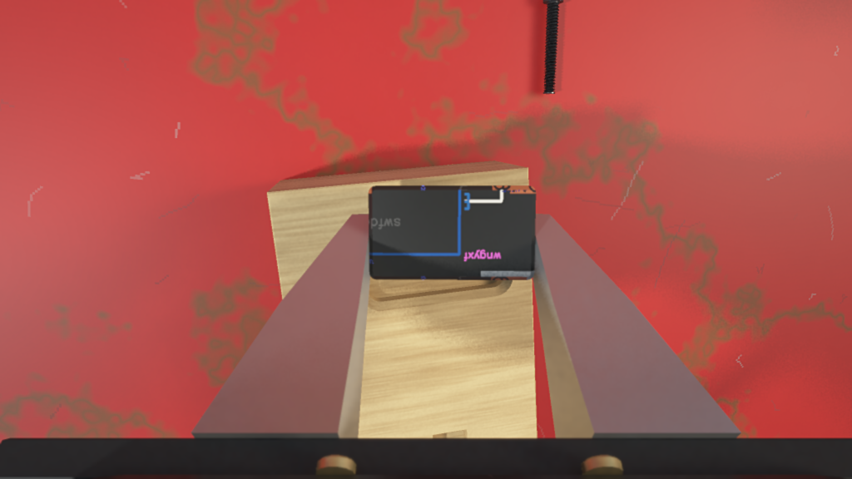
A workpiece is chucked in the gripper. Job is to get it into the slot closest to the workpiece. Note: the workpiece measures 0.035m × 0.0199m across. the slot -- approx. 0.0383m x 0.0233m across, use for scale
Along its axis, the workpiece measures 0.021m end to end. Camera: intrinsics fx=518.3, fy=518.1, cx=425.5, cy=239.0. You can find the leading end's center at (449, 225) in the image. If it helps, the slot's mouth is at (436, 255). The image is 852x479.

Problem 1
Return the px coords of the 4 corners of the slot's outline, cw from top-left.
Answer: (361, 220), (502, 206), (506, 288), (370, 305)

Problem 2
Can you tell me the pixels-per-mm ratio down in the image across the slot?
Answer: 3.6

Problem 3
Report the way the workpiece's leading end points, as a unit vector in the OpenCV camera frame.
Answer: [0.02, -0.11, 0.99]

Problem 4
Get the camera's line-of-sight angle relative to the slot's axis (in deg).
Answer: 17°

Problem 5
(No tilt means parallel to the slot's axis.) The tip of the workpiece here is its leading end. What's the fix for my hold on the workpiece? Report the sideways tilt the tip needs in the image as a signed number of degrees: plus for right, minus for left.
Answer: -10°

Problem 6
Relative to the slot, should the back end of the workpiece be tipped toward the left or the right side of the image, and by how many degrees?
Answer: Toward the right side, 10 degrees

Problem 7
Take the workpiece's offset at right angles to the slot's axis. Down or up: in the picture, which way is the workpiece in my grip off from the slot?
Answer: up

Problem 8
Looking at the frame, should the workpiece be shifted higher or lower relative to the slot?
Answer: Lower

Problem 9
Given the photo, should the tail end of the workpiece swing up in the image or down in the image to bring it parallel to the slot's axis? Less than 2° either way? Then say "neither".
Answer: Down

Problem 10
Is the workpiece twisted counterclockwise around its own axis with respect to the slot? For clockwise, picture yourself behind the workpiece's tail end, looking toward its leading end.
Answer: No

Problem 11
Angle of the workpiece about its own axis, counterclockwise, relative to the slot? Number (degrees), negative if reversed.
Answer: -5

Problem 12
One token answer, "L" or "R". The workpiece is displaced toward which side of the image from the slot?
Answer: R

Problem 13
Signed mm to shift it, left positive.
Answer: 1 mm
